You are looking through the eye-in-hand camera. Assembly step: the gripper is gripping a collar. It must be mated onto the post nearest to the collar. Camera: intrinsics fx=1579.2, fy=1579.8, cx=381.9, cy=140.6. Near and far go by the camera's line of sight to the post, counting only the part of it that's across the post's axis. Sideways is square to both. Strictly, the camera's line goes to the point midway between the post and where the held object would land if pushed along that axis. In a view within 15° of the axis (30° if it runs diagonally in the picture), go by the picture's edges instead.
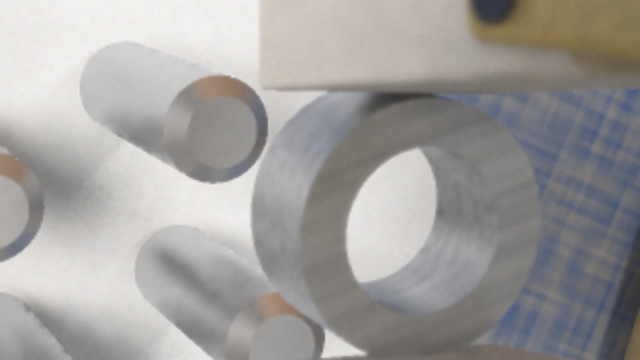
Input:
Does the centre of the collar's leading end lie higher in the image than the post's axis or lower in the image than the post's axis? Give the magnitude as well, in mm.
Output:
lower, 0.5 mm
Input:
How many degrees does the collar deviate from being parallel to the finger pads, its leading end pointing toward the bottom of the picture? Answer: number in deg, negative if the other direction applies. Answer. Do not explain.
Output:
-9
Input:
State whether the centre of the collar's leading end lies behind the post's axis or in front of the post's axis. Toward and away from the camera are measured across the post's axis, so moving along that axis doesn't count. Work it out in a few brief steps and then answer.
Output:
Leading end at (366, 205), post at (222, 132)
Gap along the axis ≈ 31.7 mm
Pushed straight on, it lands at (247, 148)
Its miss has a component of 29.3 px away from the viewer
Scale that way ≈ 8.81 px/mm
Offset = 29.3 / 8.81 = 3.3 mm
So: behind
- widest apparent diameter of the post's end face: 73 px
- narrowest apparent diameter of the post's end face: 68 px
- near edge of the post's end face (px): (191, 117)
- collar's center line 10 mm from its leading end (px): (416, 227)
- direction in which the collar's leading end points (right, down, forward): [-0.42, -0.15, 0.90]
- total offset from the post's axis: 3.4 mm
